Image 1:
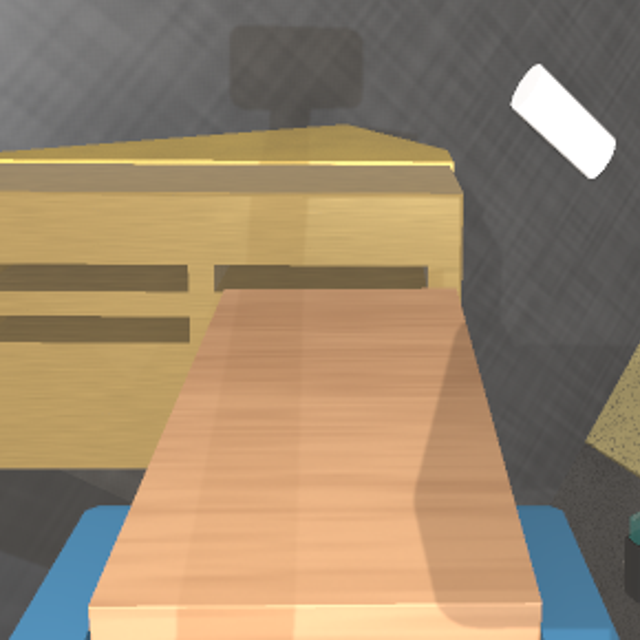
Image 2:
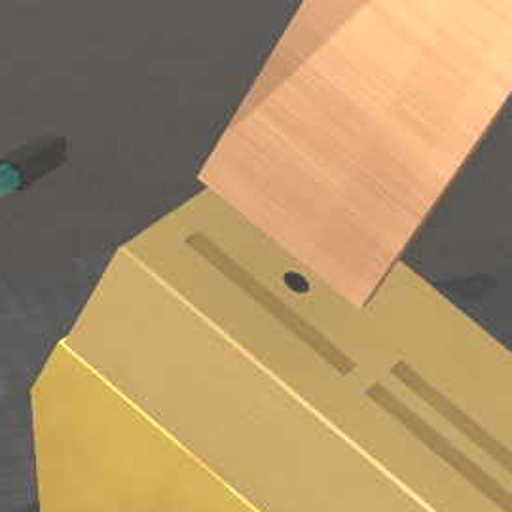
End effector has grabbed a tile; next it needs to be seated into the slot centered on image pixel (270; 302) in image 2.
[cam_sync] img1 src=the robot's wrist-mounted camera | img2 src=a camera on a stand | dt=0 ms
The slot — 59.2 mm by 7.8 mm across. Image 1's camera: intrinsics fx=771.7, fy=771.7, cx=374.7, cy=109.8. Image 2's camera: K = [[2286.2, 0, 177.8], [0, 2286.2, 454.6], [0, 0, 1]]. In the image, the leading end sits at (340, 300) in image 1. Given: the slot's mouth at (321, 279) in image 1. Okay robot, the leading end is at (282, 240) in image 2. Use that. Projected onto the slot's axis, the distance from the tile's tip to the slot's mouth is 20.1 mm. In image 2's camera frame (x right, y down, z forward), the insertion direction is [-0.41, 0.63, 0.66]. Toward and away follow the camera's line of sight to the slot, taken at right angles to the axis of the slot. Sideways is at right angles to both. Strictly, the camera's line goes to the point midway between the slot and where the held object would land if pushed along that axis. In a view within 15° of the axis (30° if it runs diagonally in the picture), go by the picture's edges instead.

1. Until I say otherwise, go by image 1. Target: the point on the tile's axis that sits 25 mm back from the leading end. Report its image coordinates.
(337, 350)
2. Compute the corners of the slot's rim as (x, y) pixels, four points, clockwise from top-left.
(213, 264), (428, 266), (427, 293), (214, 292)
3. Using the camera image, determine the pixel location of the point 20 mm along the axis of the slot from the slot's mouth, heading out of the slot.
(315, 306)
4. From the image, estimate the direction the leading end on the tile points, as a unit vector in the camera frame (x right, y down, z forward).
[-0.01, -0.19, 0.98]
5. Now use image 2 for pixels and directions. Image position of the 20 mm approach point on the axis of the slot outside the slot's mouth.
(302, 253)
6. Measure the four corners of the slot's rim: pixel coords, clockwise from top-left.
(183, 240), (198, 230), (357, 364), (344, 376)
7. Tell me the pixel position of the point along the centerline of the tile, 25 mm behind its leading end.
(326, 172)
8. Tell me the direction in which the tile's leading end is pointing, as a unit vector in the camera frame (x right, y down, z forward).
[-0.44, 0.66, 0.61]
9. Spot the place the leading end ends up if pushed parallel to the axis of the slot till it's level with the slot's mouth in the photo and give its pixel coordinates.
(250, 290)
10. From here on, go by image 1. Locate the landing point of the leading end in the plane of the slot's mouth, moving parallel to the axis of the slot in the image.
(344, 273)
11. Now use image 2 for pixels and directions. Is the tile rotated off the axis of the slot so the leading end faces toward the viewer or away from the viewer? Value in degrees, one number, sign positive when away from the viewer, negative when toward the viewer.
-4.0
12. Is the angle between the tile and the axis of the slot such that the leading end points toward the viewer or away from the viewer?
toward
